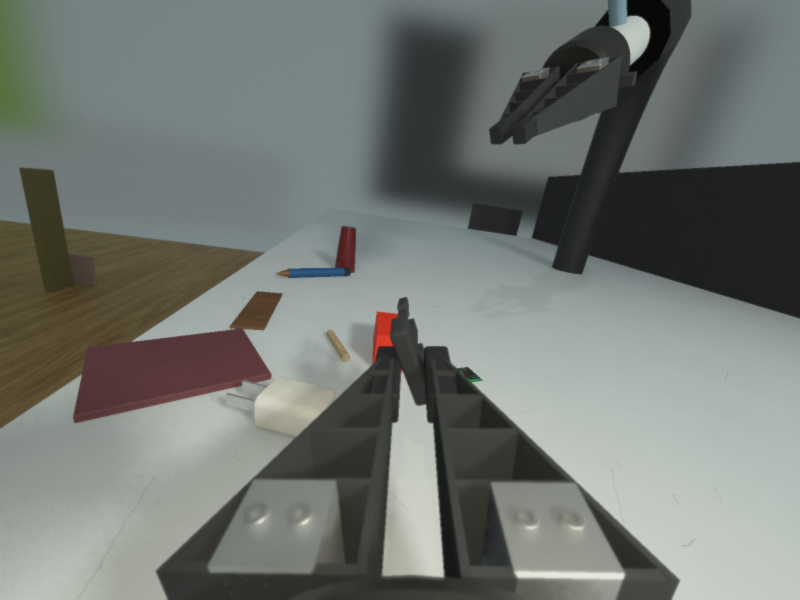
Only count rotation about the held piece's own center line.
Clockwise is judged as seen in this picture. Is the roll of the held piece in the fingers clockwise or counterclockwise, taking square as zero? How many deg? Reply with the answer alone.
counterclockwise, 16 deg

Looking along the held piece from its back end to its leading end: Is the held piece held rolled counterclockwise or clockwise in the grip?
counterclockwise

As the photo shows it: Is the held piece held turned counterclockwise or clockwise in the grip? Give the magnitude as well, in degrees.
counterclockwise, 16 deg
